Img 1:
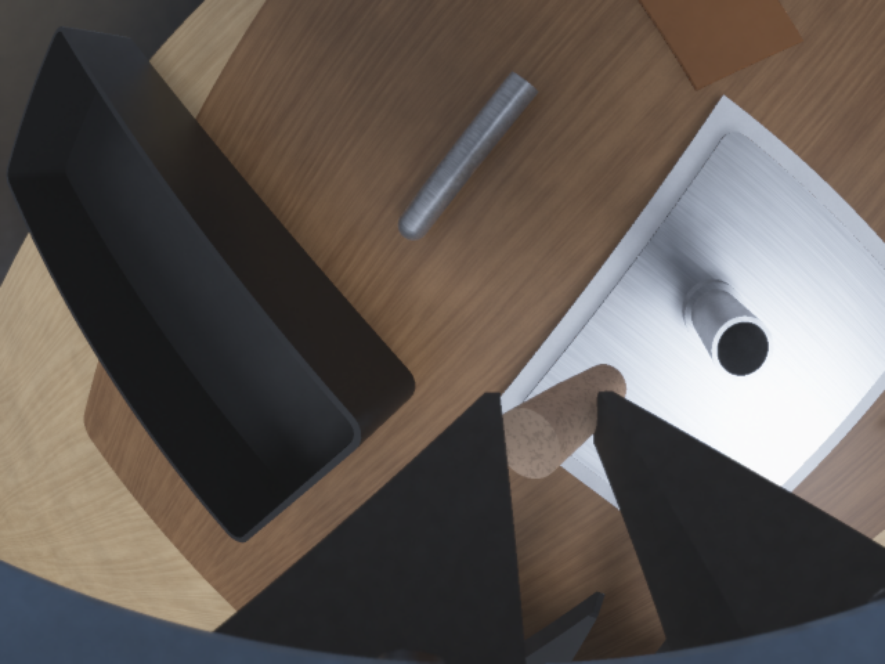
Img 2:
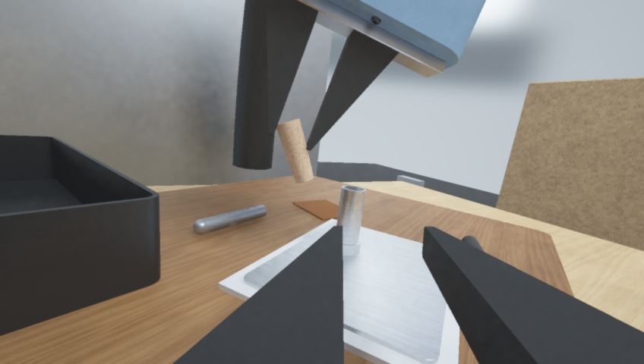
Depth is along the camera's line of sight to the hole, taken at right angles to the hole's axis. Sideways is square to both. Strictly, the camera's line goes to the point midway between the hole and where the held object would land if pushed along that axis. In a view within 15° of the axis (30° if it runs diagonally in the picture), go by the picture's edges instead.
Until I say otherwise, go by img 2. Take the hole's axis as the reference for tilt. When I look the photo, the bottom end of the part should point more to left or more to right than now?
left
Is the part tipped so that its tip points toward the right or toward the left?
Its tip points toward the right.
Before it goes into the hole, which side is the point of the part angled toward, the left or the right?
It's angled toward the right.
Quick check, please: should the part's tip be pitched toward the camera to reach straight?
Yes
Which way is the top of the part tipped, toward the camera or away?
toward
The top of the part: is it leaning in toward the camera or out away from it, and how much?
In toward the camera, 4 degrees
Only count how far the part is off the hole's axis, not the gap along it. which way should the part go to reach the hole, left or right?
right
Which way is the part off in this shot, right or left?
It's off to the left.
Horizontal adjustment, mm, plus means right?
29.7 mm
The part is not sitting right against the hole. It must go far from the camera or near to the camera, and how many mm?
Far from the camera, by 15.4 mm.
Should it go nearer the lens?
No
